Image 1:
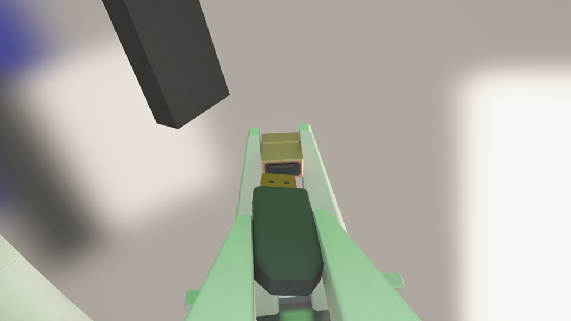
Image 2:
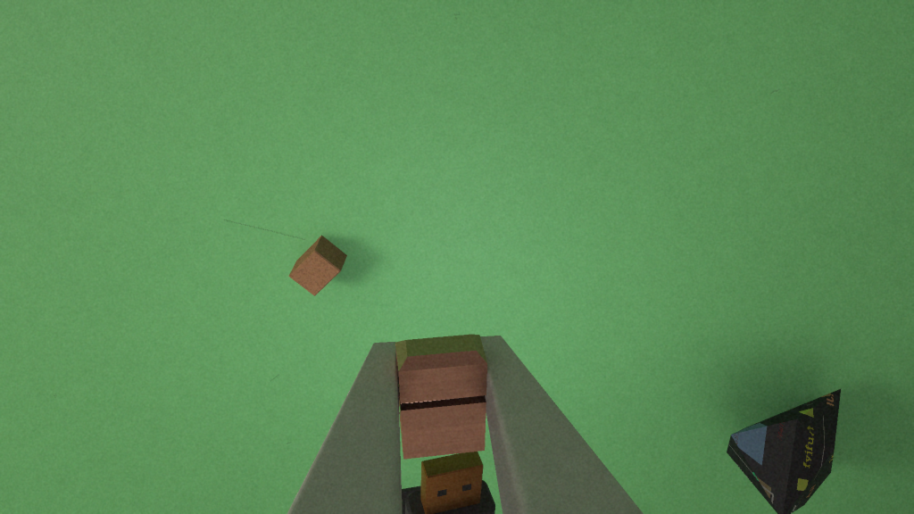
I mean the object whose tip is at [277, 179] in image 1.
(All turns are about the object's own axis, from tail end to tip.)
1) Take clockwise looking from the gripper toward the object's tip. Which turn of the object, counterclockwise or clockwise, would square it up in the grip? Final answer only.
counterclockwise

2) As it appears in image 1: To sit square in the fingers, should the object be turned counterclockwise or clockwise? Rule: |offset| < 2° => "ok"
counterclockwise

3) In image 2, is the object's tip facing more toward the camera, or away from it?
toward
